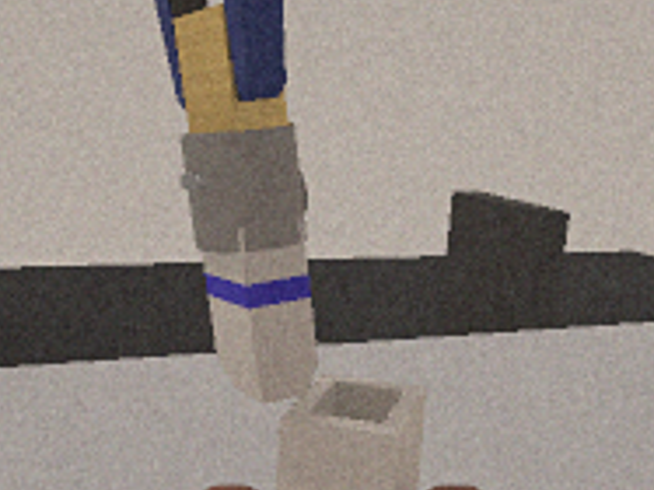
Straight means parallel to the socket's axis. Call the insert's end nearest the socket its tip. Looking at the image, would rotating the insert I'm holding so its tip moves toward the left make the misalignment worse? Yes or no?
No
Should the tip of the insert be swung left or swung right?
It should be swung left.
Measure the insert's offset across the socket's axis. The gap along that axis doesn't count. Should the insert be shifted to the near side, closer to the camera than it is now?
No
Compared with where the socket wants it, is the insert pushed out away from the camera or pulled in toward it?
Pulled in
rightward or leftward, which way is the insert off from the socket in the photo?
leftward
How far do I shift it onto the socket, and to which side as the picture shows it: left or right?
11.9 mm to the right
